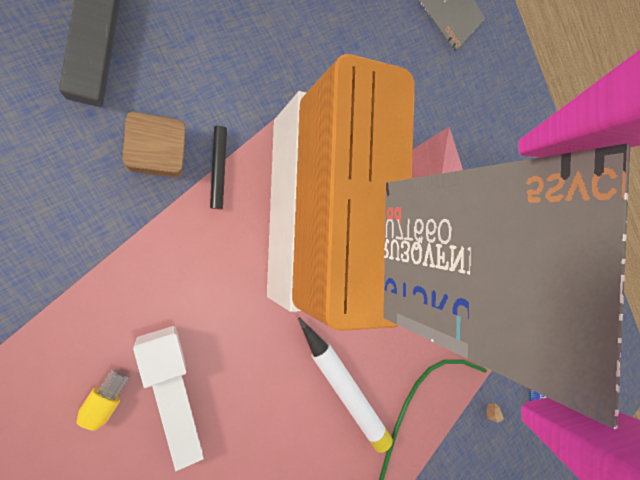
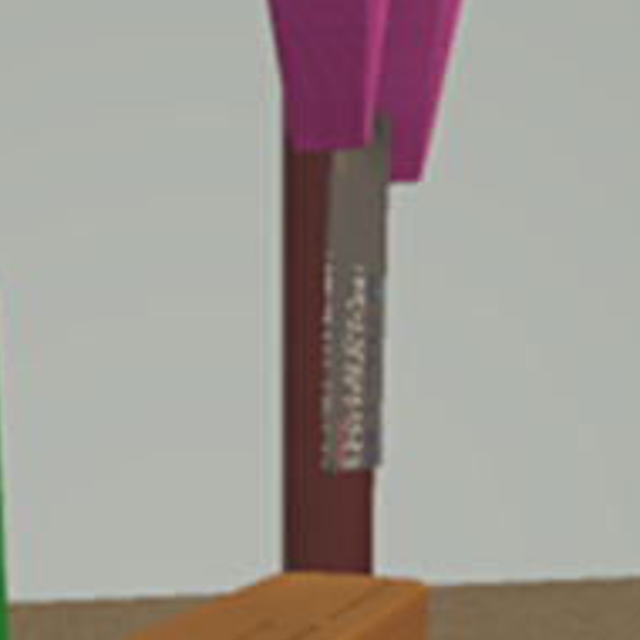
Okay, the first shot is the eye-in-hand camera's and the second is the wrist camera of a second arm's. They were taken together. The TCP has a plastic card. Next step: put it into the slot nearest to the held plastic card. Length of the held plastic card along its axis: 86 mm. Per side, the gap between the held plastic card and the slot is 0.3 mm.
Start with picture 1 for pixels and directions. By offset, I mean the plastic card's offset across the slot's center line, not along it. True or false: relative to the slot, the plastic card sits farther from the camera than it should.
True

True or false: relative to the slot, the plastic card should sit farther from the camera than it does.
False

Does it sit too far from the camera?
Yes.

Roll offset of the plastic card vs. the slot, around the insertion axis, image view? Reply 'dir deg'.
ccw 2.8

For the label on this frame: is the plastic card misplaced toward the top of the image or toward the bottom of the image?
Top

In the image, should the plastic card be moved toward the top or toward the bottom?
Bottom

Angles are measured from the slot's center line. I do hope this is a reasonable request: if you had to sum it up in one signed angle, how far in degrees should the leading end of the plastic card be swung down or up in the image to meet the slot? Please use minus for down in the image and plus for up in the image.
-2.9°

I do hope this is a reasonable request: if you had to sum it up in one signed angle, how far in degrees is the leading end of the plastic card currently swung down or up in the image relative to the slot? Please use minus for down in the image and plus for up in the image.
+2.9°

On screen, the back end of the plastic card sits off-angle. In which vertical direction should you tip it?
Up
